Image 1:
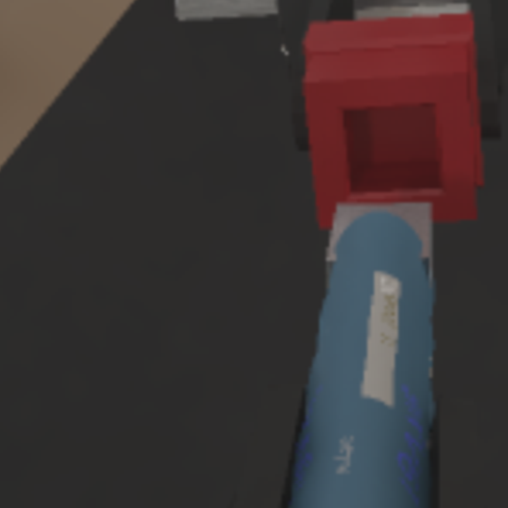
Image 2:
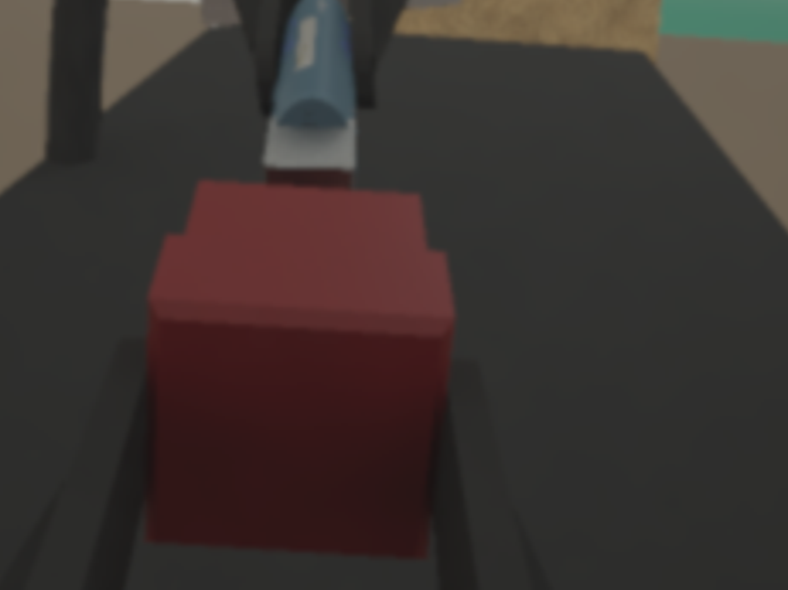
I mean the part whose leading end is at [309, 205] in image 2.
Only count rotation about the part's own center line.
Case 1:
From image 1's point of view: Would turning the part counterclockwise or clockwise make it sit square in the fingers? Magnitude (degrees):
6.9 degrees clockwise
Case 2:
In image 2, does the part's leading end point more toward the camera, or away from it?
Toward
